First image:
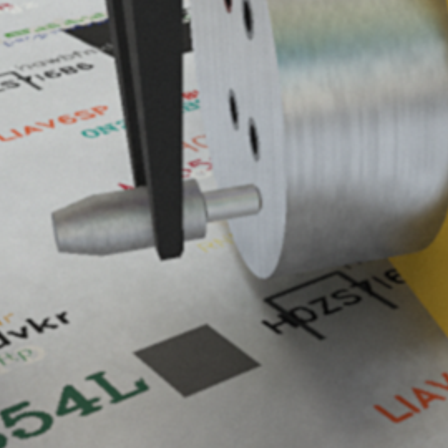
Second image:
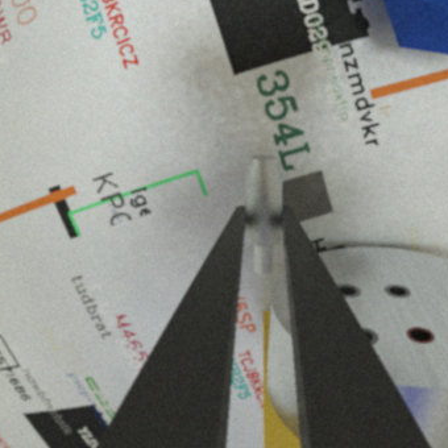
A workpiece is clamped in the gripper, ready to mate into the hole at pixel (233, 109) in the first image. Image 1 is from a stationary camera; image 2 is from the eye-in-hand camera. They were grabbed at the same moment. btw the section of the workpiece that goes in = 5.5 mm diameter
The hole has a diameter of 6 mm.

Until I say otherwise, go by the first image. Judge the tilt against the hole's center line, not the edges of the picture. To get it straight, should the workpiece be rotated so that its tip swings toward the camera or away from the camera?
Toward the camera
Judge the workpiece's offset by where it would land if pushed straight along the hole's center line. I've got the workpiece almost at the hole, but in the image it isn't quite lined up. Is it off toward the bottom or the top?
bottom
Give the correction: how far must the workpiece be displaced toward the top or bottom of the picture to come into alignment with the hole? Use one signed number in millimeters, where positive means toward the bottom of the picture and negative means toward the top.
-17.4 mm
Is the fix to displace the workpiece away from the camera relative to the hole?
Yes
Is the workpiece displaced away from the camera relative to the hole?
No
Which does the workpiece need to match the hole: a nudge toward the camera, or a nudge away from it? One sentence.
It needs a nudge away from the camera.
